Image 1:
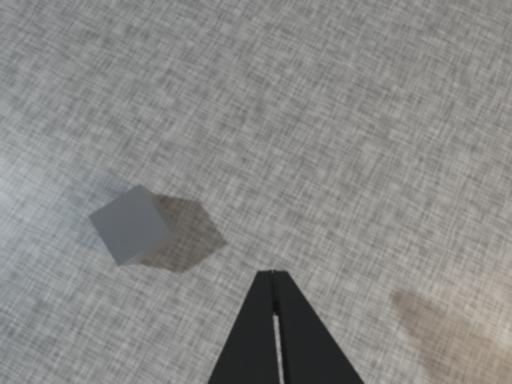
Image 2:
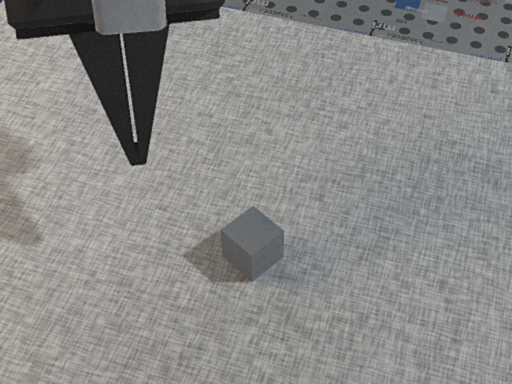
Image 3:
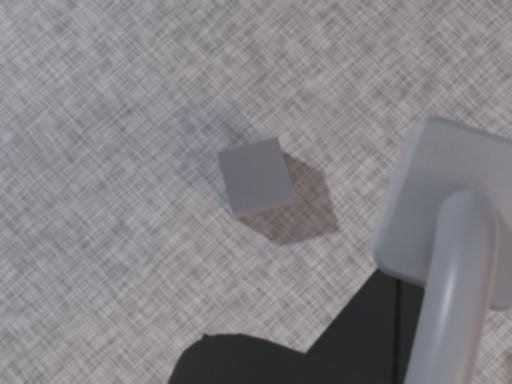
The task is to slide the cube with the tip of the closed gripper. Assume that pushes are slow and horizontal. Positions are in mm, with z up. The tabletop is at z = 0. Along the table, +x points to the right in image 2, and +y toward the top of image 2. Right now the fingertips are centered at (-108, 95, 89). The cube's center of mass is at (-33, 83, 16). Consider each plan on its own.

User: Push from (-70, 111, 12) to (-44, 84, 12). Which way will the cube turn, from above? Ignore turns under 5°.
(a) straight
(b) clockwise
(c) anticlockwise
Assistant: c

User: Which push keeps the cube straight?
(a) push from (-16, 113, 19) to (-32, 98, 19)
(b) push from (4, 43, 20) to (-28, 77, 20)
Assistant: (b)
